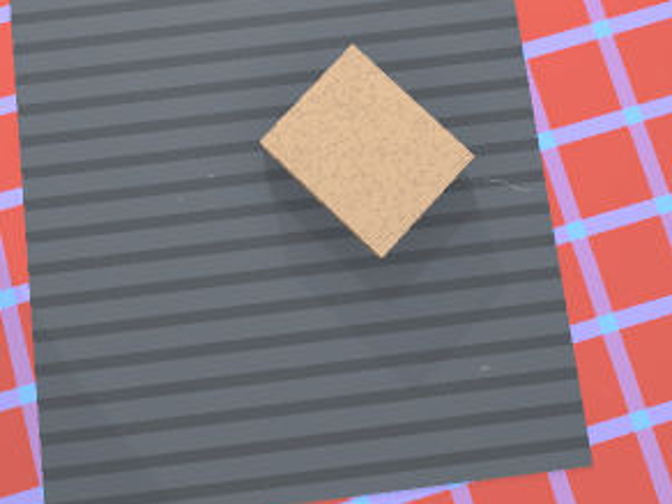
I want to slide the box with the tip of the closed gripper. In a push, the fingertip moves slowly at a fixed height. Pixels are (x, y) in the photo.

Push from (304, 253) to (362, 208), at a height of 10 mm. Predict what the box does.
It slides, and turns counterclockwise by about 15° (seen from above).
